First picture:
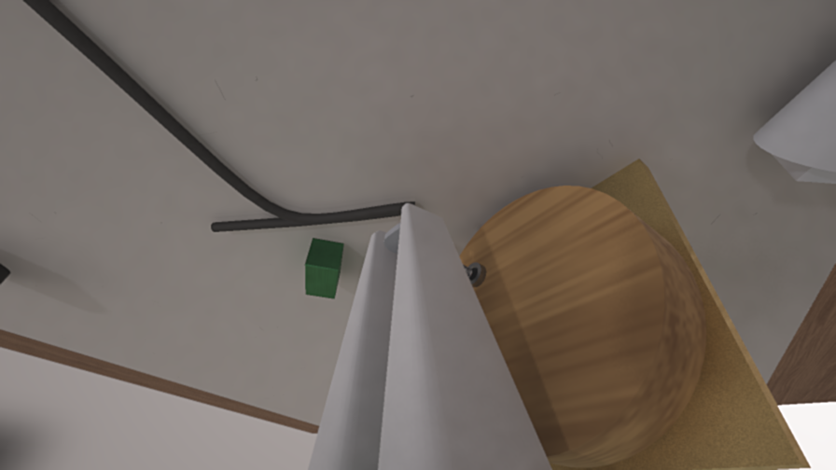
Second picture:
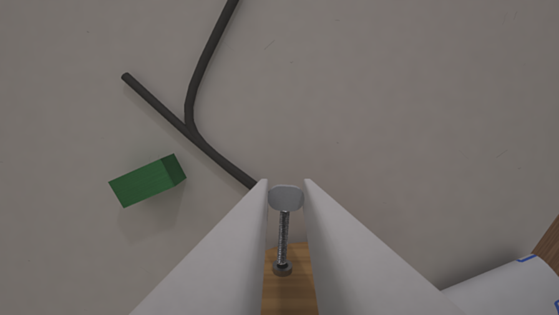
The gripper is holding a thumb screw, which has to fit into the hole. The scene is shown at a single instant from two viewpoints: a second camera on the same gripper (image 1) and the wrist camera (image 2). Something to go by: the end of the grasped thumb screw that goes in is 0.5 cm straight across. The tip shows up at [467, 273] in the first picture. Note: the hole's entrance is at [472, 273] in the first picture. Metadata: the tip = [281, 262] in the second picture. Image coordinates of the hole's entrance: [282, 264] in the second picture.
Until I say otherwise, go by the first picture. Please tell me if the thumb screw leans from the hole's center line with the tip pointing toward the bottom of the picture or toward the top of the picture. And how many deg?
down, 3 degrees

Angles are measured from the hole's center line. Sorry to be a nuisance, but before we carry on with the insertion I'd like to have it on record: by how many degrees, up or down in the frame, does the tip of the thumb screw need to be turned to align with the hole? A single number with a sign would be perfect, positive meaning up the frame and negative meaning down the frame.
+3°
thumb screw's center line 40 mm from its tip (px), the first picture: [393, 231]
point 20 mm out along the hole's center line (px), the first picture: [436, 255]
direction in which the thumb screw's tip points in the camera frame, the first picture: [0.76, 0.44, 0.48]
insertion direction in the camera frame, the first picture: [0.80, 0.41, 0.44]
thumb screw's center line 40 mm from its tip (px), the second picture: [286, 187]
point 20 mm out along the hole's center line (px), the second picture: [282, 229]
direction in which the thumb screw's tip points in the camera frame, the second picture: [-0.06, 0.98, 0.18]
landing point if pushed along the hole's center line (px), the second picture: [281, 265]
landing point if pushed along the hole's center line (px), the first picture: [471, 275]

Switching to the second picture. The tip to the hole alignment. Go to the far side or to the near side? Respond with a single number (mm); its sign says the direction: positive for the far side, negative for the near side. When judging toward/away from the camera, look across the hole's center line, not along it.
+0.8
